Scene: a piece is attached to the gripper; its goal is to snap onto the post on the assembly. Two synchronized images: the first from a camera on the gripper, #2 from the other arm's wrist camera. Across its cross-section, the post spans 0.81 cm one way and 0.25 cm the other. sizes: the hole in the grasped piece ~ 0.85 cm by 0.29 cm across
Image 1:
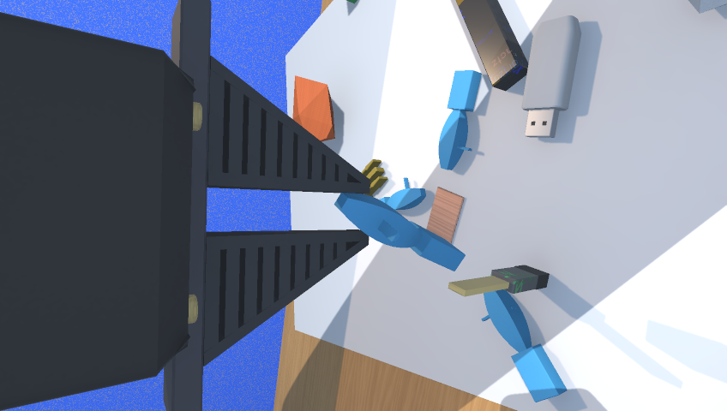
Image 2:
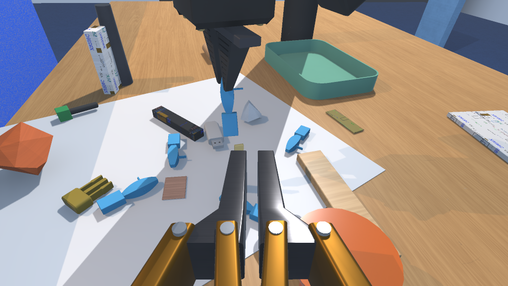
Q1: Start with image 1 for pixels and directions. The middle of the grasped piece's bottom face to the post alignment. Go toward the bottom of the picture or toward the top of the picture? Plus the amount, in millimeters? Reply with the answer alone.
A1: down, 13.0 mm
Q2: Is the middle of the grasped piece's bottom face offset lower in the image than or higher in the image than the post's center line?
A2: higher
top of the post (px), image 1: [455, 289]
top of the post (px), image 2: [238, 144]
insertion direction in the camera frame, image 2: [-0.04, 0.79, 0.61]
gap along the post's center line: 1.8 mm
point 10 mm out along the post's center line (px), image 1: [436, 292]
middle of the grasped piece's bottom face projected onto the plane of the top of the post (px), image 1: [452, 254]
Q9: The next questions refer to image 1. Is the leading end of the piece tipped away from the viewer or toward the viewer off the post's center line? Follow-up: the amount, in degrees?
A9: away, 9 degrees
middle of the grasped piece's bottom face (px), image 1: [449, 254]
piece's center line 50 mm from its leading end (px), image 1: [349, 205]
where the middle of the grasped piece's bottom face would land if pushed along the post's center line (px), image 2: [231, 136]
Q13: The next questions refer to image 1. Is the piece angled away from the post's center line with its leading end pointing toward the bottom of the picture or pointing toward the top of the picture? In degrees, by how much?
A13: down, 19 degrees
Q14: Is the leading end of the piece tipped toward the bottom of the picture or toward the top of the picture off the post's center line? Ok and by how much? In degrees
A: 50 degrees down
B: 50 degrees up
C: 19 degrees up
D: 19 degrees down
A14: D
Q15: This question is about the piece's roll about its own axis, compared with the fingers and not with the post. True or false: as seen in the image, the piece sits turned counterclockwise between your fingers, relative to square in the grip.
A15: False
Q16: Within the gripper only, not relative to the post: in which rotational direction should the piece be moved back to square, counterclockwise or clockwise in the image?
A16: Counterclockwise
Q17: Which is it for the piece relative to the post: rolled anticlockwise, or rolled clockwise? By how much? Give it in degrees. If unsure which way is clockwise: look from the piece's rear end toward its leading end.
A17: clockwise, 13 degrees
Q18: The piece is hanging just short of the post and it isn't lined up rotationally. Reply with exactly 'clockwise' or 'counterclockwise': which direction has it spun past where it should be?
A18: clockwise
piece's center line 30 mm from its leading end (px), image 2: [228, 101]
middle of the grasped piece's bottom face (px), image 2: [231, 135]
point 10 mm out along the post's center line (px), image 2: [239, 135]
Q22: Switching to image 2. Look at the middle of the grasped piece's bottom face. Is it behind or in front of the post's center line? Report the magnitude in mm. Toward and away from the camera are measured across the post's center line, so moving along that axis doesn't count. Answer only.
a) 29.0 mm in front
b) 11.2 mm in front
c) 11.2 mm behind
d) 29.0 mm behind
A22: c
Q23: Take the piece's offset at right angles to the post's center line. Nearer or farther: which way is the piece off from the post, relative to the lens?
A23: Farther
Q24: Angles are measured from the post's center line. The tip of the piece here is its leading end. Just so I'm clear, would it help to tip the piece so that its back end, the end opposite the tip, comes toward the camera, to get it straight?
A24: Yes
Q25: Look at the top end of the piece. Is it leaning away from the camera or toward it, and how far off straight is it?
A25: Away from the camera, 20 degrees
